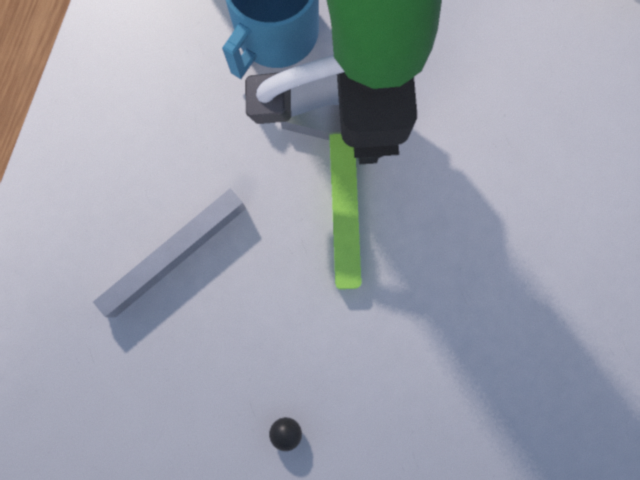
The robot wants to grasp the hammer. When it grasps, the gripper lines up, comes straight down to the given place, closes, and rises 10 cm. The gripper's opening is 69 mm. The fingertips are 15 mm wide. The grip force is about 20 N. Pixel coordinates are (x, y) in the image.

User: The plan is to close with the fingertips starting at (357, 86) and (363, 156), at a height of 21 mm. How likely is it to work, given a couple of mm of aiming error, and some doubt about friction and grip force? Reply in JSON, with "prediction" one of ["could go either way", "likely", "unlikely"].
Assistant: {"prediction": "likely"}
